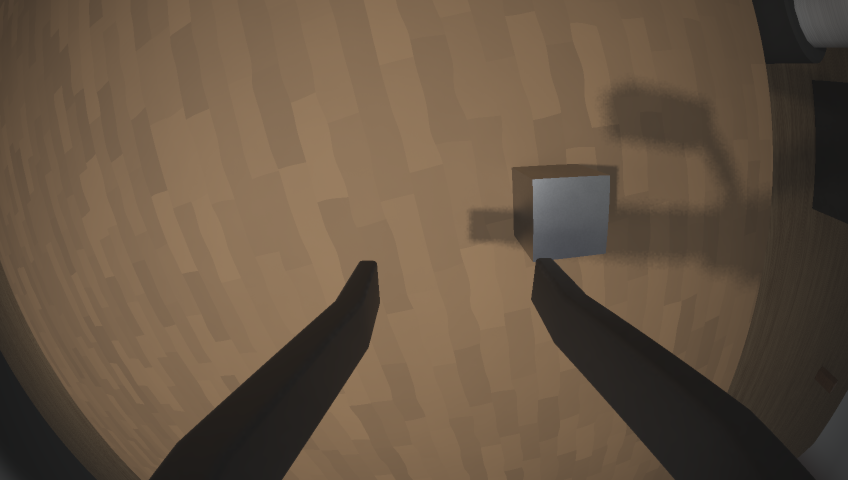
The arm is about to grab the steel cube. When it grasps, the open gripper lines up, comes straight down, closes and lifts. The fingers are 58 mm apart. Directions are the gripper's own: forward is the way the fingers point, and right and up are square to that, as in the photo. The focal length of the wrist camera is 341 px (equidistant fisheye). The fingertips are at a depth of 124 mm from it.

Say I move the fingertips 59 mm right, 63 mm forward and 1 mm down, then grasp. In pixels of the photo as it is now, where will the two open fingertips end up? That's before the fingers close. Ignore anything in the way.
(501, 230) and (595, 230)

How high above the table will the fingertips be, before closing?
16 mm

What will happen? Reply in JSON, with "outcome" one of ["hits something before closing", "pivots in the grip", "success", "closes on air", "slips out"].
{"outcome": "success"}

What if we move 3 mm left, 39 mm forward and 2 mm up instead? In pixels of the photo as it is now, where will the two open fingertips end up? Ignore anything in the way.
(383, 242) and (505, 241)

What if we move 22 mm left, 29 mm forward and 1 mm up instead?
(338, 251) and (467, 250)
